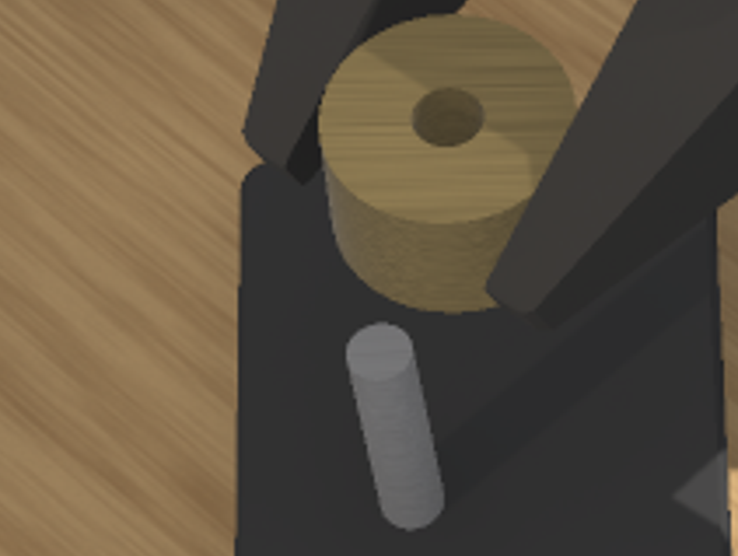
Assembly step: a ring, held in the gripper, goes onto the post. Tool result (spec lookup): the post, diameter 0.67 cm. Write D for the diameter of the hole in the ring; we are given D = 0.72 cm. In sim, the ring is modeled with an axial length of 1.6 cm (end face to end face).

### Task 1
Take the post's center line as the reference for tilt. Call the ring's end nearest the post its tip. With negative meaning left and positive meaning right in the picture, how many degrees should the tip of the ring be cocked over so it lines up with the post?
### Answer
2°
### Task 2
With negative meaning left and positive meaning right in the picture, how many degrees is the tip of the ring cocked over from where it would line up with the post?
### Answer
-2°
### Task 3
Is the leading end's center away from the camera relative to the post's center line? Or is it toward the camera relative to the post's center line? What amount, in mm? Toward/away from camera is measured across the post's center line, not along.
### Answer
Away, 14 mm
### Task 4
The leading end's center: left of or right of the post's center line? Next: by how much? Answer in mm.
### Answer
Right, 11 mm
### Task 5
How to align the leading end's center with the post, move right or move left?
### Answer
Left
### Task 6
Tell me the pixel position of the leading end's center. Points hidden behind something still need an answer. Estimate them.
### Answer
[458, 209]
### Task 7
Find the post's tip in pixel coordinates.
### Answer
[379, 352]
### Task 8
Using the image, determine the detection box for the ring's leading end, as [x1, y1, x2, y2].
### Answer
[332, 108, 583, 313]
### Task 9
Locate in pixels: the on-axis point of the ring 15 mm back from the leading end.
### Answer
[448, 123]
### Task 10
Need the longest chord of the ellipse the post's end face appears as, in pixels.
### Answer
67 px
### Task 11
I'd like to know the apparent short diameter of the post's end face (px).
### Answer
55 px
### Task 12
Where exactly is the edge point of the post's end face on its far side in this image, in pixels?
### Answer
[373, 324]
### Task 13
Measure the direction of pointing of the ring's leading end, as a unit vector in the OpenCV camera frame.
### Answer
[-0.02, 0.59, 0.81]
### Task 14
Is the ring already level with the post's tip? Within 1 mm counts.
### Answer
Yes
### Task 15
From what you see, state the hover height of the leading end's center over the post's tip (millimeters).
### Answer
1 mm
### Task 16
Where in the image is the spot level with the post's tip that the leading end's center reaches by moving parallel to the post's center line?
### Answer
[459, 213]
